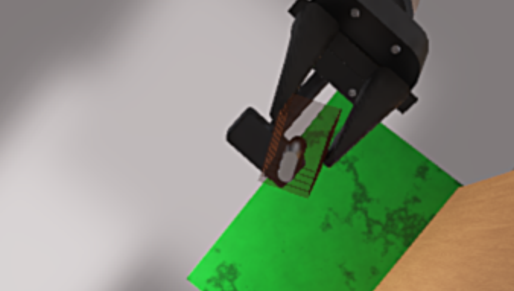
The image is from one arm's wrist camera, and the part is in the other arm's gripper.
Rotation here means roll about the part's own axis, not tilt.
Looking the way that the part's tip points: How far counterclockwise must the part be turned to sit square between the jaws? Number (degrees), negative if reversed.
24
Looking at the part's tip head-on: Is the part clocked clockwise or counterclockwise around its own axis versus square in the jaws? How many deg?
24° counterclockwise
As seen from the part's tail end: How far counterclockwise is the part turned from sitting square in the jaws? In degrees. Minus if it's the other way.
-24
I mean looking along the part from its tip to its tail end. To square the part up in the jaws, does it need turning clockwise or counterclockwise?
clockwise
